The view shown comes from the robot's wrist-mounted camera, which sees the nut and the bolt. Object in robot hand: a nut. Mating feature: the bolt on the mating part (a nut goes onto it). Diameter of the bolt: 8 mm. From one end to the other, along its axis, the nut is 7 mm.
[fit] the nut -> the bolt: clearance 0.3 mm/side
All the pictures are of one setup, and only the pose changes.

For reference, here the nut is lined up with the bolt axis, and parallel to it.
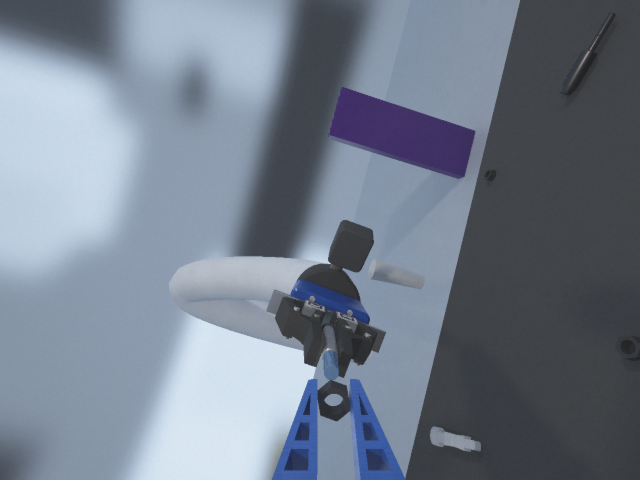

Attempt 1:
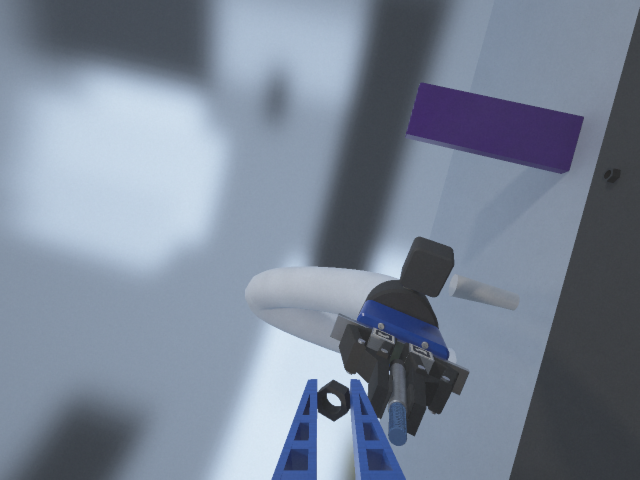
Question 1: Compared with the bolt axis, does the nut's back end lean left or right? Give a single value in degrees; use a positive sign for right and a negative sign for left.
-7
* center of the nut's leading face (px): (336, 396)
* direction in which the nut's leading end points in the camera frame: [0.35, -0.02, 0.94]

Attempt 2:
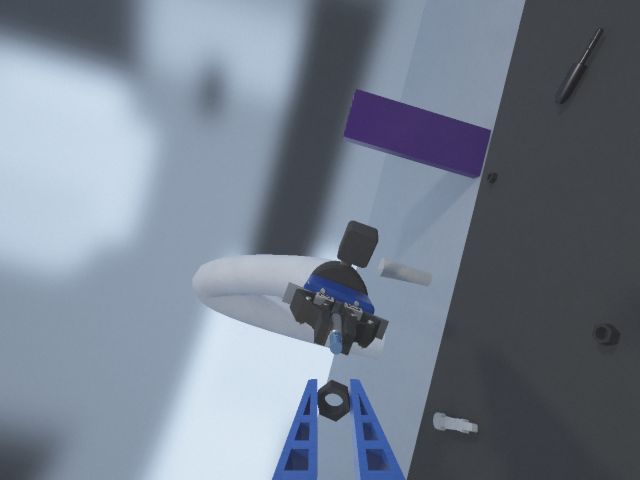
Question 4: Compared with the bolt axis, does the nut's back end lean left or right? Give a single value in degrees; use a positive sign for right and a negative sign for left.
-4
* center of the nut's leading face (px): (334, 396)
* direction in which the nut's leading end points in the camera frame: [0.12, -0.01, 0.99]

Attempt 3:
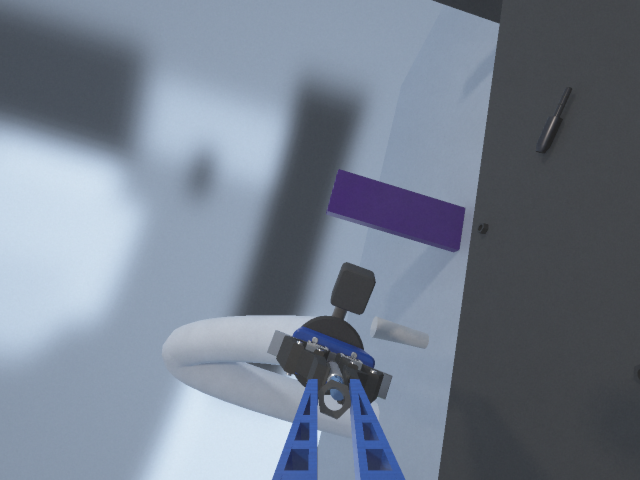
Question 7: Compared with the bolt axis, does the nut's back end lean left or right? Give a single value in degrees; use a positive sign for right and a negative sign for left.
0
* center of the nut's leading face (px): (333, 400)
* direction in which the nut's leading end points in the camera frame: [-0.01, 0.51, 0.86]

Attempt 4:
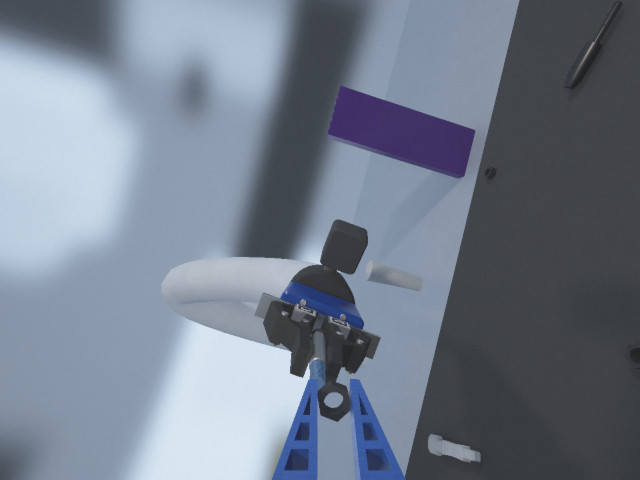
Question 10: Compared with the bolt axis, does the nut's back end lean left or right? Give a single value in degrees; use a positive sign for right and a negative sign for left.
2
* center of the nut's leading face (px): (333, 397)
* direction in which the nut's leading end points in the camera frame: [-0.03, 0.12, 0.99]

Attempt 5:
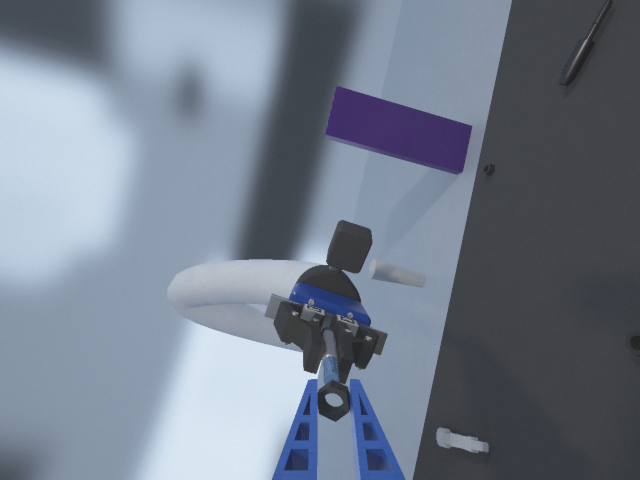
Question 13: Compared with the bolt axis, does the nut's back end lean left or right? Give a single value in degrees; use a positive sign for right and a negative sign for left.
-10
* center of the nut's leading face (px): (334, 396)
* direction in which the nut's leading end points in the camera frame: [0.18, 0.02, 0.98]

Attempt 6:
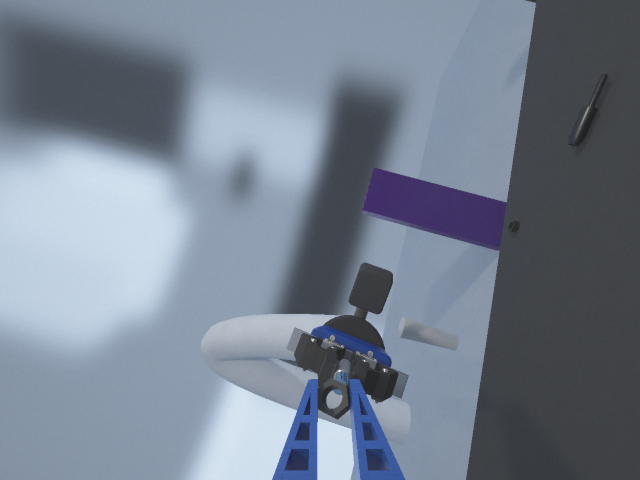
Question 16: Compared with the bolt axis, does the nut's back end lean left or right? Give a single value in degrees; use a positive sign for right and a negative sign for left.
-11
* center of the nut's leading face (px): (336, 400)
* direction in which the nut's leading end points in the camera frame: [0.28, 0.58, 0.76]

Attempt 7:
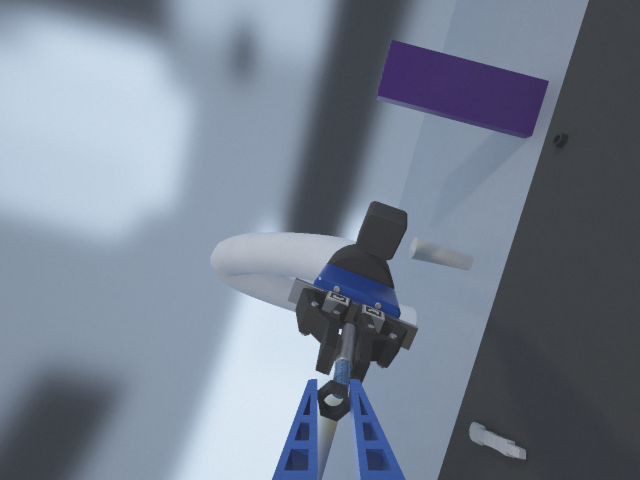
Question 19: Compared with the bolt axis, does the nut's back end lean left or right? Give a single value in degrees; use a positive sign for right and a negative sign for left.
8
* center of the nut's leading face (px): (333, 396)
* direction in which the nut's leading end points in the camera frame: [0.00, -0.01, 1.00]
